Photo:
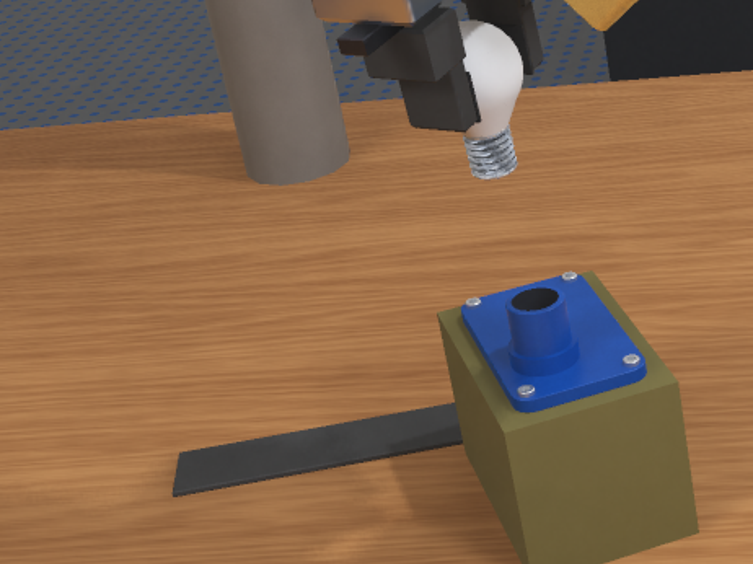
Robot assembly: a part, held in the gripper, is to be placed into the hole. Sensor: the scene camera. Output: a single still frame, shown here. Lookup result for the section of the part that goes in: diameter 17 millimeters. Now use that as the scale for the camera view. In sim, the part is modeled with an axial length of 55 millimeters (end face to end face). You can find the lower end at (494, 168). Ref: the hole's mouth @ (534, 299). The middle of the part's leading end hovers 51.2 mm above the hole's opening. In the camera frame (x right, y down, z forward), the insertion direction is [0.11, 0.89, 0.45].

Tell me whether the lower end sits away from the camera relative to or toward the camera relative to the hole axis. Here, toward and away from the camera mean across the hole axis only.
away

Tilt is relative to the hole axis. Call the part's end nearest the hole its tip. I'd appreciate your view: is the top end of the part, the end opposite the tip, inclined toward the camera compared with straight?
Yes

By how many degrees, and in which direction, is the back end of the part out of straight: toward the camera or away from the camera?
4°, toward the camera

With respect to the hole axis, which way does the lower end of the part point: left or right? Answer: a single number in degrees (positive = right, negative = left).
3

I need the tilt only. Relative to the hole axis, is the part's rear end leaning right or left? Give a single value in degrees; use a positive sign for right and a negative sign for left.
-3
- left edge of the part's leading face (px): (473, 173)
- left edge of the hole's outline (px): (511, 303)
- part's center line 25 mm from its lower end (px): (479, 105)
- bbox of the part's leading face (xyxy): [473, 158, 516, 179]
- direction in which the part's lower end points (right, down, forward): [0.15, 0.84, 0.51]
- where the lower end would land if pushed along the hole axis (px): (517, 296)
